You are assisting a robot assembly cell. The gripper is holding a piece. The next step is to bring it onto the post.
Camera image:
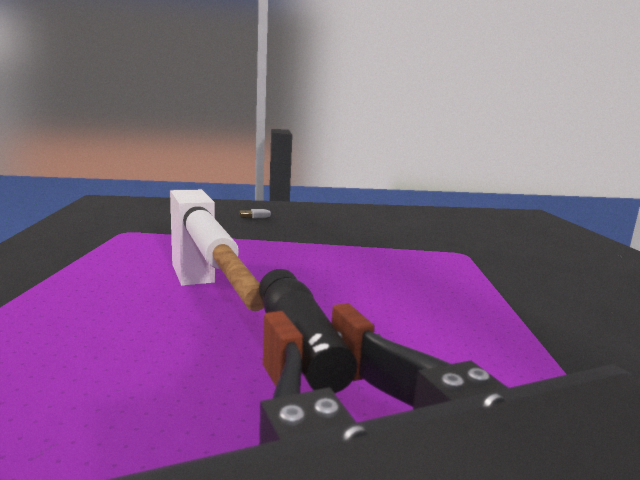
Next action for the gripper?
Swing the piece's back end 5 degrees to the right, pivoting on its leading end. Shift the piece 0.0089 m to the left and 0.0043 m toward the bottom of the picture. Then push it straight on.

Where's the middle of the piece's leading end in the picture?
(278, 287)

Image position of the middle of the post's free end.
(256, 299)

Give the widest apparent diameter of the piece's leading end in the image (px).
40

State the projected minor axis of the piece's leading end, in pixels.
36

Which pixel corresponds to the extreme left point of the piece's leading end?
(258, 289)

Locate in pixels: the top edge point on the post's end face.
(256, 288)

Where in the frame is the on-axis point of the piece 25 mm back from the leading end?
(294, 312)

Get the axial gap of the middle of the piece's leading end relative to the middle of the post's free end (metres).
0.0010

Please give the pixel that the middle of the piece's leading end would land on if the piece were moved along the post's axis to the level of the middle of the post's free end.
(277, 286)

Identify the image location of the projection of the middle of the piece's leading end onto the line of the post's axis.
(257, 300)
